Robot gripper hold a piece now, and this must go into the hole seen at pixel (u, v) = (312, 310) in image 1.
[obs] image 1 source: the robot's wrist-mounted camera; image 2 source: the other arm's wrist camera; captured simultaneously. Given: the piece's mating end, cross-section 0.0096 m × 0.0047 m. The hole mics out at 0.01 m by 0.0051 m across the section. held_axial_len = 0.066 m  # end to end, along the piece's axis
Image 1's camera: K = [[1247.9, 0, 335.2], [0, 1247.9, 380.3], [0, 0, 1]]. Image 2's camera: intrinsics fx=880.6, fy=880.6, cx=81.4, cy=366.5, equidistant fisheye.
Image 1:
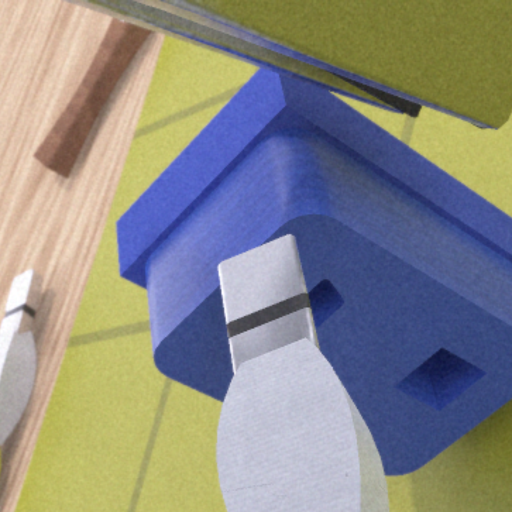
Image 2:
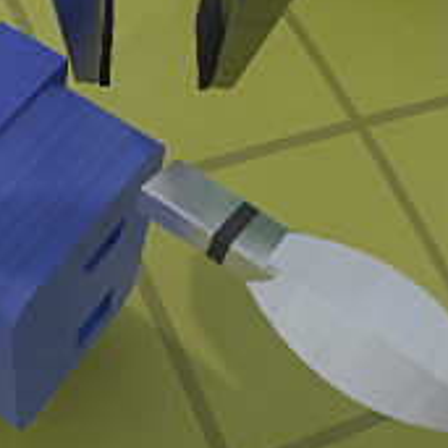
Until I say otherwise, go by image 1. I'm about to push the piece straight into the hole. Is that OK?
No. Turn the piece 26° counterclockwise, as seen from its back end. Move the piece 4.7 mm right and 12.5 mm farther from the camera. Then slide it straight in.
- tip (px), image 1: (262, 261)
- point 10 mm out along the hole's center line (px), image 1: (325, 369)
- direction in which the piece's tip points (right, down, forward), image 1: [-0.17, -0.73, 0.66]
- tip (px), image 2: (153, 185)
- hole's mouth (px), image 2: (104, 248)
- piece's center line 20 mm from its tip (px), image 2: (295, 278)
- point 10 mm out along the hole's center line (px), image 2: (168, 290)
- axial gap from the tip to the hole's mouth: 2.9 mm
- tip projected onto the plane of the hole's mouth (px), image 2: (133, 173)
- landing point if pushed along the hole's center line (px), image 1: (259, 244)
